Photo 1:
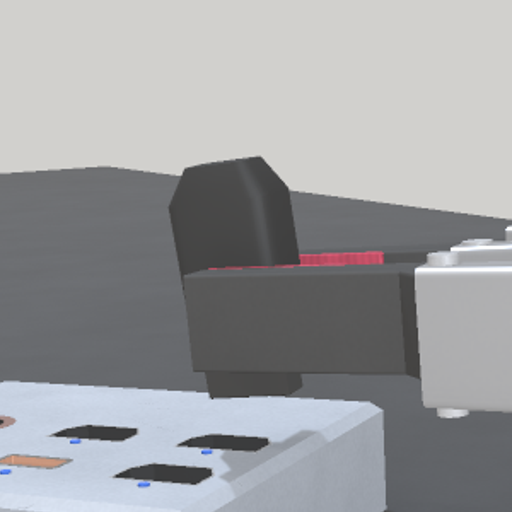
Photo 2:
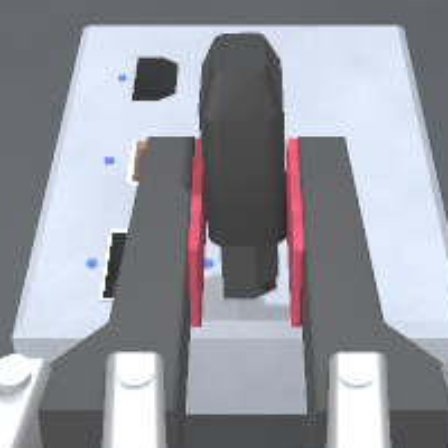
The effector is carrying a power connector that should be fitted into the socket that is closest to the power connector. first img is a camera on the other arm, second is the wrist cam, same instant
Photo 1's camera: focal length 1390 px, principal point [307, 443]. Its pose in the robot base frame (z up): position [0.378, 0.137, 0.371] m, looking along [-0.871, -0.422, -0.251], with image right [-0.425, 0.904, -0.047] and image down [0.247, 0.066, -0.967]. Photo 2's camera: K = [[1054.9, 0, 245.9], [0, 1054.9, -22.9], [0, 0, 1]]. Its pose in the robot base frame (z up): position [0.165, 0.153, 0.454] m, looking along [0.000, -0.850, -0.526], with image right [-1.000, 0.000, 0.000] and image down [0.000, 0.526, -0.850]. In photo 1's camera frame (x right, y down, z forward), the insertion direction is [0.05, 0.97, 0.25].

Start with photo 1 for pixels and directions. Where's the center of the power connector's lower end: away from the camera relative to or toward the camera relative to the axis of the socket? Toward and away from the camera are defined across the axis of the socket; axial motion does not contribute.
Toward

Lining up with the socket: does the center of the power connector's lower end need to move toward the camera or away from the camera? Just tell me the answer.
Away

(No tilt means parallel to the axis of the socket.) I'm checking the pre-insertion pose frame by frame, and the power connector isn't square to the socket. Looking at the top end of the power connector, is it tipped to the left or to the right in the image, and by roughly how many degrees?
To the left, about 6°

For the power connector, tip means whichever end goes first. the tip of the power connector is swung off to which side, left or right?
right
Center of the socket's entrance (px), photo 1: [227, 442]
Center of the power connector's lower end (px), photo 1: [260, 390]
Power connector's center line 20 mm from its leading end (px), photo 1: [242, 279]
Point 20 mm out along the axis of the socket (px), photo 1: [220, 333]
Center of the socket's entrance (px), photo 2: [249, 264]
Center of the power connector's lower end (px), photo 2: [251, 255]
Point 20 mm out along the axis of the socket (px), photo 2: [250, 182]
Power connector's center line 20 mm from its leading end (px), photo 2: [245, 160]
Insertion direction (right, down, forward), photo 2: [0.00, 0.85, 0.53]
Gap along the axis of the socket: 10.0 mm
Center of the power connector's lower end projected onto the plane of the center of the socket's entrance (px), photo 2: [251, 295]
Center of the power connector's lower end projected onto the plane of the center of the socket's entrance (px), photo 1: [263, 444]
